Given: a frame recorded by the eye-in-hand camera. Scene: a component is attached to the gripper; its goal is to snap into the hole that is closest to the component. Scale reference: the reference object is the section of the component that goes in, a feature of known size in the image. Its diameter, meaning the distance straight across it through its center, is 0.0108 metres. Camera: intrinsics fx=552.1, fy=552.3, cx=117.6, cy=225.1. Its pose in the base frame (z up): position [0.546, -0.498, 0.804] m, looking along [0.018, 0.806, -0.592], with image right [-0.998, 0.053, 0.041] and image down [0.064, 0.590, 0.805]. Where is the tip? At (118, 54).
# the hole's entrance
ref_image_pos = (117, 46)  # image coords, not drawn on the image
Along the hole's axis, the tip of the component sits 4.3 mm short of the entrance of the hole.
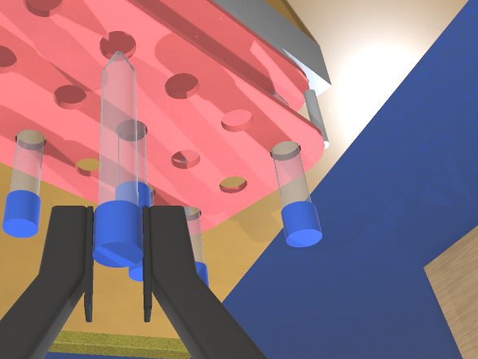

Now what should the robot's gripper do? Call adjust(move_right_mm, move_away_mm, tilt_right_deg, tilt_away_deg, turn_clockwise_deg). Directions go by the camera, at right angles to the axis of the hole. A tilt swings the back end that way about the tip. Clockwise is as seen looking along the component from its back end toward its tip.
adjust(-0.4, 0.4, 0, 0, 0)

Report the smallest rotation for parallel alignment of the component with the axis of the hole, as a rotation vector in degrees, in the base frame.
[0, 0, 0]

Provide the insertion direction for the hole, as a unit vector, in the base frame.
[-0.05, -0.05, -1.00]

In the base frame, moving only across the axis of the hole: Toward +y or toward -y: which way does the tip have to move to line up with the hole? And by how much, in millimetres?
0.4 mm +y

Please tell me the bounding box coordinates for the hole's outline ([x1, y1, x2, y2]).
[99, 30, 136, 61]

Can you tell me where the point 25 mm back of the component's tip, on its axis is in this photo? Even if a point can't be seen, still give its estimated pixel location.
(118, 109)

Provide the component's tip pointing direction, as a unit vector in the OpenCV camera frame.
[0.00, -0.84, 0.55]

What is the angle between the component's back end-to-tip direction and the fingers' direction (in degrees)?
0

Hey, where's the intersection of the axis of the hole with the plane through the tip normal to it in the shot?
(117, 55)

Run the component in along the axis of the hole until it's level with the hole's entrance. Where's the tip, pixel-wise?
(118, 45)

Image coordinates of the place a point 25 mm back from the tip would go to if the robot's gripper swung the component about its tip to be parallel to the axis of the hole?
(118, 109)

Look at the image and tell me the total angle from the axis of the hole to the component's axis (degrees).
0
